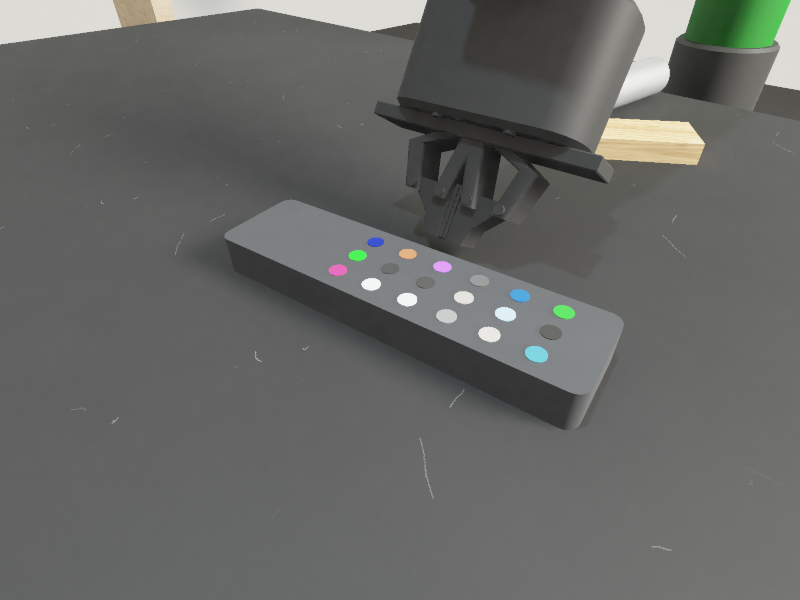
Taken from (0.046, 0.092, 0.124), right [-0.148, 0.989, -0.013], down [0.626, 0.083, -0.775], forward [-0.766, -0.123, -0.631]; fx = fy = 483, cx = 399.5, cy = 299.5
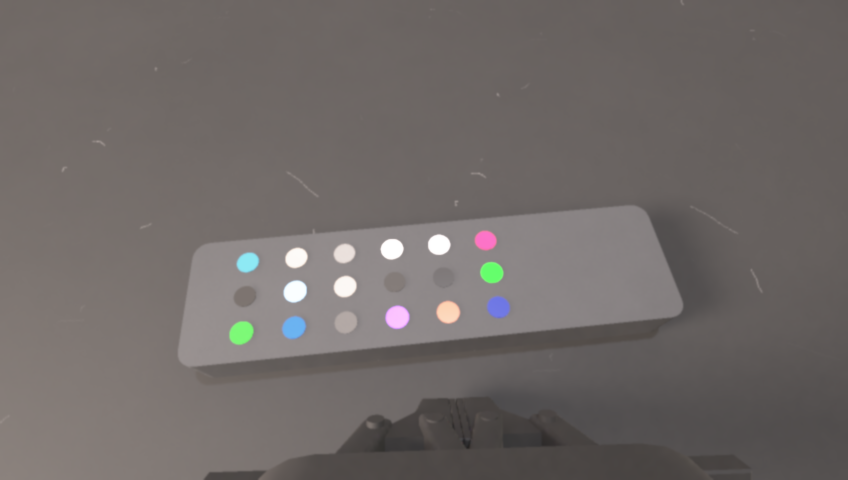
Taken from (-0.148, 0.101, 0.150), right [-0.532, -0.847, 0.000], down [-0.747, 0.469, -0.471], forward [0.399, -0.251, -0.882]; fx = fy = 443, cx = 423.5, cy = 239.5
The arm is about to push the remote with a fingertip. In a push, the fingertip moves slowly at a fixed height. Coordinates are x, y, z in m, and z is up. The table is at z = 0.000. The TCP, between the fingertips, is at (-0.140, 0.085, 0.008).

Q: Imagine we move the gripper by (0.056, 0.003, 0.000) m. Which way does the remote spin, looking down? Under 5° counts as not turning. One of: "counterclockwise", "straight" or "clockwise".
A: clockwise
